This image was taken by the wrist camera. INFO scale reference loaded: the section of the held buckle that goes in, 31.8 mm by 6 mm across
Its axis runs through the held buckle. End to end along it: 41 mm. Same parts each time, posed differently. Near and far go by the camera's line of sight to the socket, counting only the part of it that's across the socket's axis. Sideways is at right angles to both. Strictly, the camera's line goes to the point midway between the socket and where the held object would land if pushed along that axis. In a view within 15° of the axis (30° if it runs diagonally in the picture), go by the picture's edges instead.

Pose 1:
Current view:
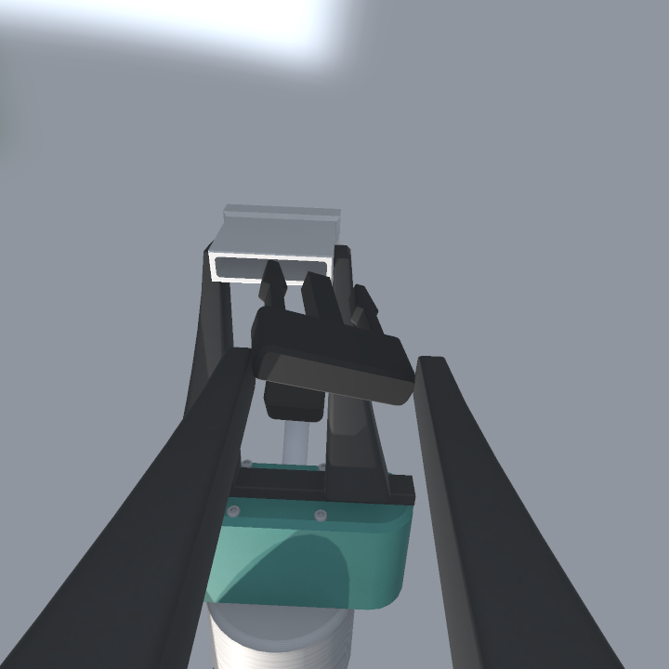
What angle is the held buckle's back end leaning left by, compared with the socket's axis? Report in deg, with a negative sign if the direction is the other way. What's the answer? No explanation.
-11

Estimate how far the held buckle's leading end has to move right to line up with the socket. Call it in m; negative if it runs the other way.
-0.0128

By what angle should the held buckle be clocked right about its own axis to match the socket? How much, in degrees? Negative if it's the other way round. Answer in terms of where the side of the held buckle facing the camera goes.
-20

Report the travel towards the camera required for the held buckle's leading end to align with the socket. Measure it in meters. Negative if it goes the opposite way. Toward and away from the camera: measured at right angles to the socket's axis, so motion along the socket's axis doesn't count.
-0.0036

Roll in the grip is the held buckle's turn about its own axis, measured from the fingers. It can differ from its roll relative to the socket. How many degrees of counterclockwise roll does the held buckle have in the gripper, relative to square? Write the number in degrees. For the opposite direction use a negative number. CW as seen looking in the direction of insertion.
-20

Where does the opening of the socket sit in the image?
(271, 269)

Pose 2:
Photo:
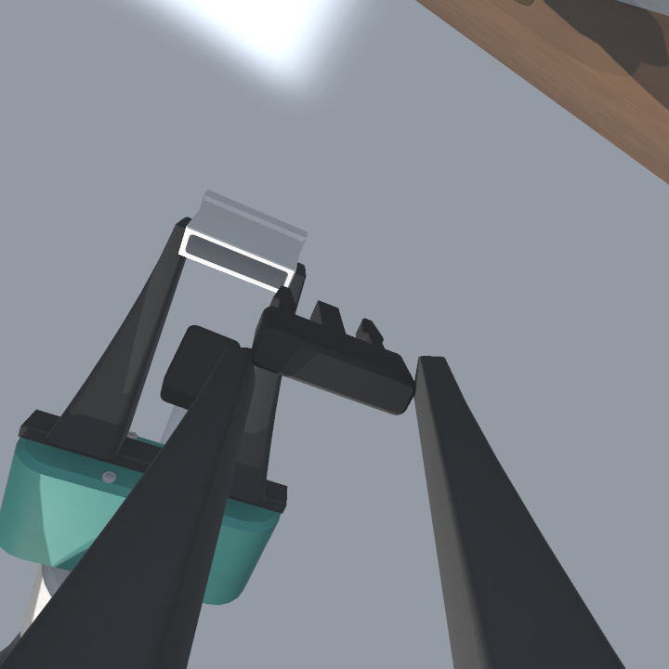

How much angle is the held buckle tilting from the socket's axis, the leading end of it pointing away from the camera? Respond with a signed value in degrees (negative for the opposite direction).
+11

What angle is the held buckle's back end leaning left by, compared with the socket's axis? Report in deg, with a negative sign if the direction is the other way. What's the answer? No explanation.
-2

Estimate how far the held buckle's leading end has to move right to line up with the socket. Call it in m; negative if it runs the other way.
-0.0285

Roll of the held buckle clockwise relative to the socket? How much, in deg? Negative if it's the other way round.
0

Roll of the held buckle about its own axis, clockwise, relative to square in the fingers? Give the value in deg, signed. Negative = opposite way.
+21

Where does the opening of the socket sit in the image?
(237, 262)

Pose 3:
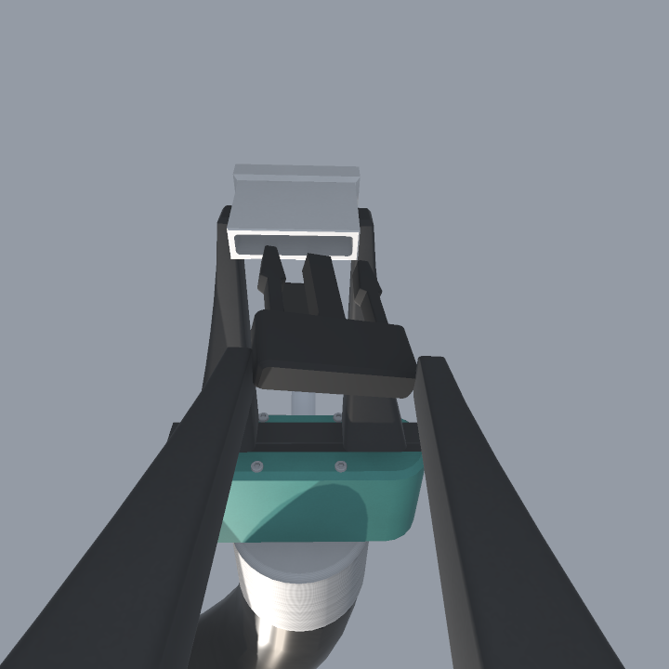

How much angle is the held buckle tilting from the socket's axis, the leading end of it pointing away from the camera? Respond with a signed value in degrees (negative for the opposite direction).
0

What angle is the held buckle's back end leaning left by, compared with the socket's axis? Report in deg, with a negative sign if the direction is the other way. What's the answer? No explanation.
-7

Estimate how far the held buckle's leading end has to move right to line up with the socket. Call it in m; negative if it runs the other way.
-0.0061

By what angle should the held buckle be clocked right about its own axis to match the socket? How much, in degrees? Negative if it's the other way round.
-15

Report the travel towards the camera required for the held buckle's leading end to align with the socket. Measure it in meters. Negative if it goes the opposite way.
+0.0001

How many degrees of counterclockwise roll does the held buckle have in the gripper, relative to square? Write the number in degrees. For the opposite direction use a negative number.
-15

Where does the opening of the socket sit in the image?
(294, 245)

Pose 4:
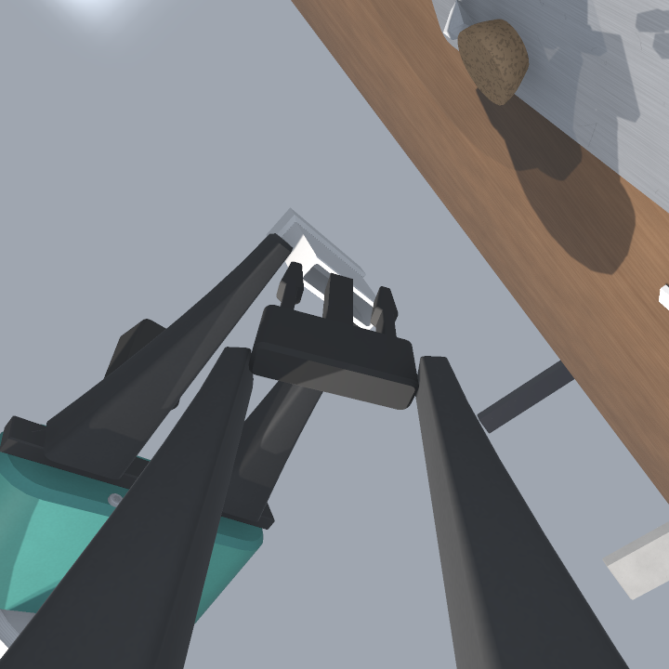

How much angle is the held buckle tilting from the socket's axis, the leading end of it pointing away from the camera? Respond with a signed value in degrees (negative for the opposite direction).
+10

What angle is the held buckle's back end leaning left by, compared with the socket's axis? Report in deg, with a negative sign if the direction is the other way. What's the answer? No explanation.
+16

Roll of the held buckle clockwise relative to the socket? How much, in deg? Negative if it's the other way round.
-29

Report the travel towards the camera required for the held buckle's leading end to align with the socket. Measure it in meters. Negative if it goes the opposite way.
-0.0165

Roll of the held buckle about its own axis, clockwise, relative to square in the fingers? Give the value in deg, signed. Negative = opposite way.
+15

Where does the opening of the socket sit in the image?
(343, 297)

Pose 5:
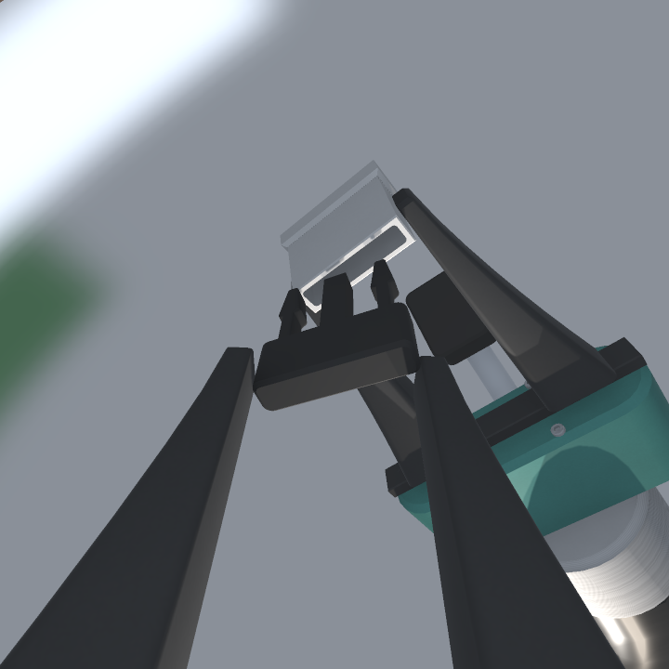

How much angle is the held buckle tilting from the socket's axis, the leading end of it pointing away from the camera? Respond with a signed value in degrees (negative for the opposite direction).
+7

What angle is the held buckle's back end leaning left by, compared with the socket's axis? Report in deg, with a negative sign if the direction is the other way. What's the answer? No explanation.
+8

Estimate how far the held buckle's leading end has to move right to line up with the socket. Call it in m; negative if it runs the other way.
+0.0051

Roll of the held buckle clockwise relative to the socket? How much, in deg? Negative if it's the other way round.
+17

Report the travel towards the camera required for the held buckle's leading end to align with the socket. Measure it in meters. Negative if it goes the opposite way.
+0.0025

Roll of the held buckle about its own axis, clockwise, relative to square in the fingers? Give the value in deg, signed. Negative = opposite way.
-23

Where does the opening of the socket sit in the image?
(353, 267)

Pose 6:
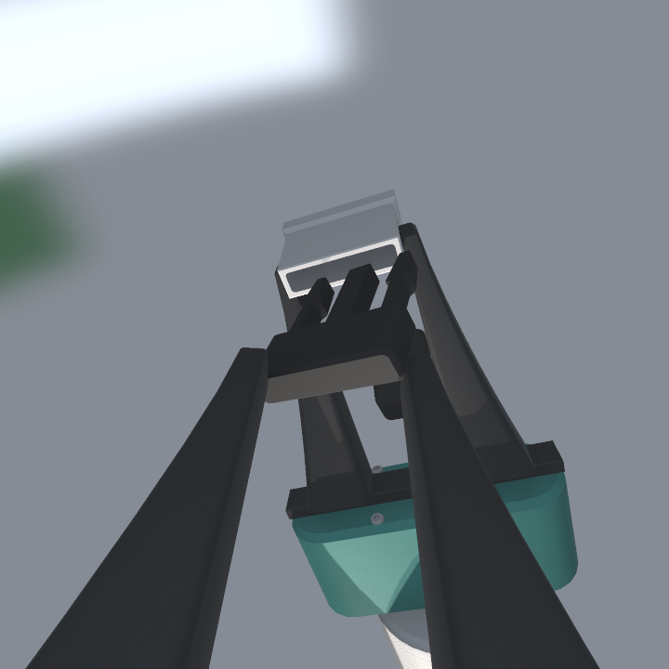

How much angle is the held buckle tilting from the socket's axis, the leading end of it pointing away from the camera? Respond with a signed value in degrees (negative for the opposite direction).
-6

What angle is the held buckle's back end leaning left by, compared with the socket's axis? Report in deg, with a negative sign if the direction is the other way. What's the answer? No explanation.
+14

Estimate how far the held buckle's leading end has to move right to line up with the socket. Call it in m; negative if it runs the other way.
-0.0065

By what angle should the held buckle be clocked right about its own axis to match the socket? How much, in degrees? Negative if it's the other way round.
+10

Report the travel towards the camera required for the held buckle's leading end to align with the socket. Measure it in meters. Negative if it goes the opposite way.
-0.0020

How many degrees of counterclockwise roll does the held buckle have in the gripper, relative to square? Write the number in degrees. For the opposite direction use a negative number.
+30

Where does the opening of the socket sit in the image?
(341, 269)

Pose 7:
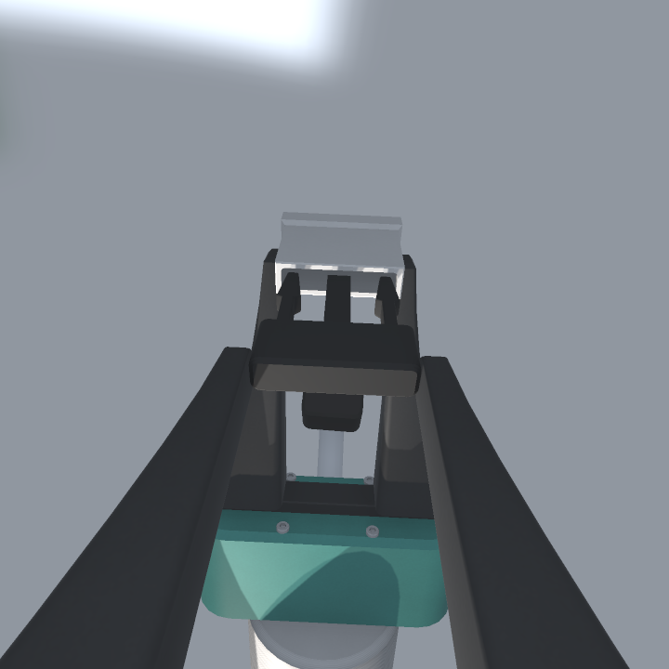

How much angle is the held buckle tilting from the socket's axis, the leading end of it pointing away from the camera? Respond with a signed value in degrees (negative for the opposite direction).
0

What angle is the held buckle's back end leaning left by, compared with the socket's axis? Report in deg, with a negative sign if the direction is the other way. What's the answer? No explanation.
0

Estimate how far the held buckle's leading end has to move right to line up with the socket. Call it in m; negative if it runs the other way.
0.0000

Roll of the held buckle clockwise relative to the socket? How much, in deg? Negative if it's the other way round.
0

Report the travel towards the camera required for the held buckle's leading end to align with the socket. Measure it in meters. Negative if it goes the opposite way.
0.0000

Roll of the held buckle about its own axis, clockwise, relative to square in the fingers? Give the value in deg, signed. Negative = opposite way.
0

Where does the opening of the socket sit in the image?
(339, 281)

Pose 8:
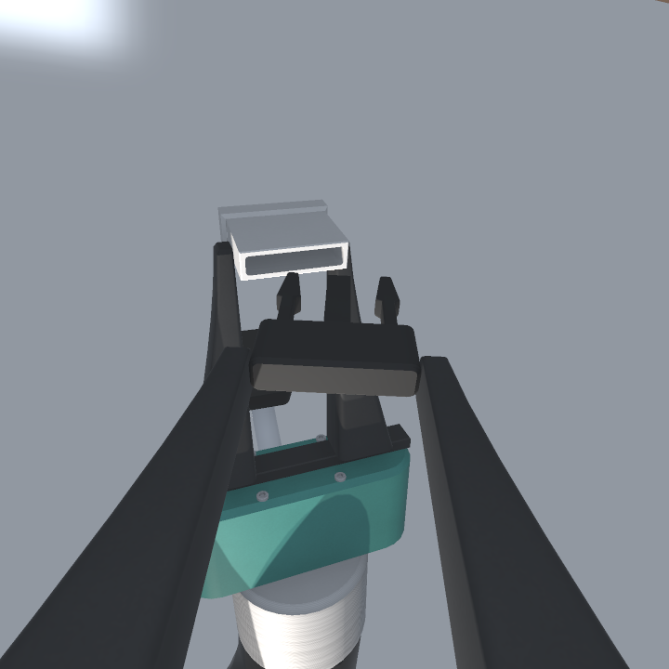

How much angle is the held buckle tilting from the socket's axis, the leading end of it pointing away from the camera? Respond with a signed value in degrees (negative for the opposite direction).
+11

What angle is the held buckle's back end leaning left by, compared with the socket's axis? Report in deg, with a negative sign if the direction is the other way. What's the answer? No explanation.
+17

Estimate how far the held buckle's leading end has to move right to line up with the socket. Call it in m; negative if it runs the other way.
-0.0071

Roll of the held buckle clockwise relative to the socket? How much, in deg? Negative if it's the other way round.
-1

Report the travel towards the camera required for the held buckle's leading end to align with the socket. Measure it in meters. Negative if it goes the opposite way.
-0.0018

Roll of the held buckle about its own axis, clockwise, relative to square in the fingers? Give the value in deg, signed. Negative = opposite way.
0

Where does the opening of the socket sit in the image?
(296, 261)
